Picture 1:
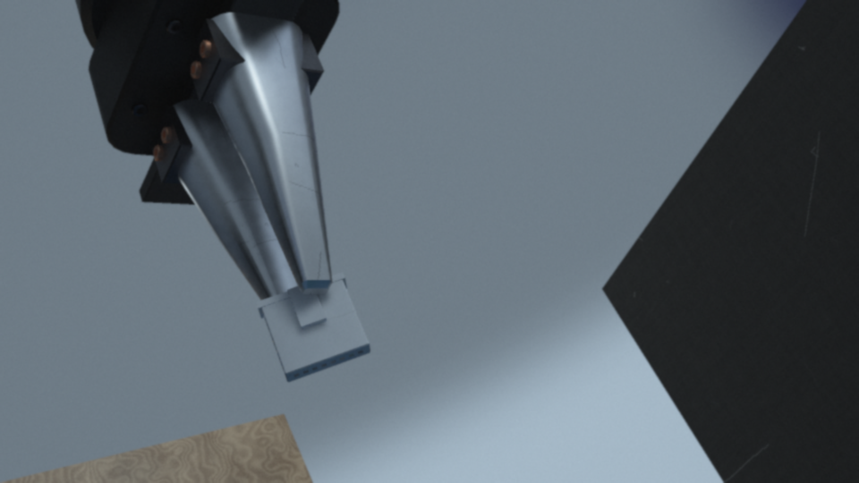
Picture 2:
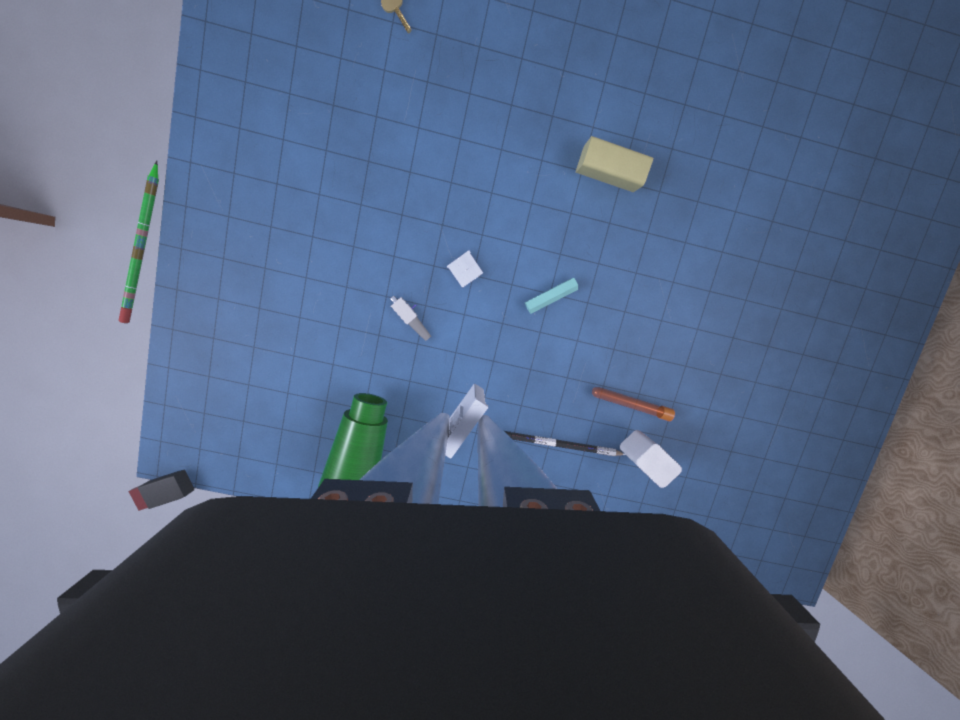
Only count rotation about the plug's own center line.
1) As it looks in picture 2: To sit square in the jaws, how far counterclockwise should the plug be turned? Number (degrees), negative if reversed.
31

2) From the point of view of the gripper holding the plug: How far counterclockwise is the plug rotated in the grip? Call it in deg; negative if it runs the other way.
-31

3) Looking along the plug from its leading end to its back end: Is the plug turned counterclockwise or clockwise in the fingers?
counterclockwise

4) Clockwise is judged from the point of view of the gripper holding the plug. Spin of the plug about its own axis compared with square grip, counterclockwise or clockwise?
clockwise
